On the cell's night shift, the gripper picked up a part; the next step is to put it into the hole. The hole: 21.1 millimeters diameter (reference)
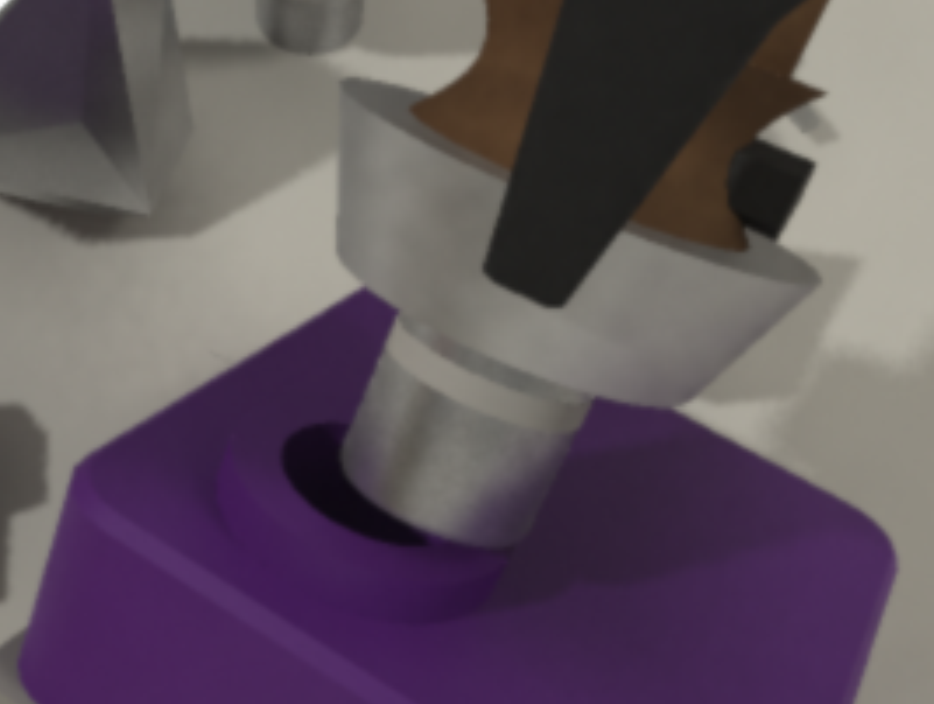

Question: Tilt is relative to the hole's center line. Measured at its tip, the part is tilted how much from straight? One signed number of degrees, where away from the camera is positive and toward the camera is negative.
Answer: -11°

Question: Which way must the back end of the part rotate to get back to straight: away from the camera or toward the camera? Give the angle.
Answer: Toward the camera, 11°

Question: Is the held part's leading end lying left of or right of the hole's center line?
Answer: right

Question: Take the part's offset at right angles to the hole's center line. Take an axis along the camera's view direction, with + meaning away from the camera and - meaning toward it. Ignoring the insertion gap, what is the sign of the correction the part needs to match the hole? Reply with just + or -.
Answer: +

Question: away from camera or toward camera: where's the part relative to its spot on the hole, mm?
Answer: toward camera, 2.4 mm
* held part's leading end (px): (431, 495)
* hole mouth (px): (375, 481)
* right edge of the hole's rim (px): (467, 522)
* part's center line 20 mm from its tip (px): (510, 321)
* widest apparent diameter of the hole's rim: 199 px
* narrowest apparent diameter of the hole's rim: 104 px
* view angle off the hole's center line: 59°
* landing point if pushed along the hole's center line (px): (422, 515)
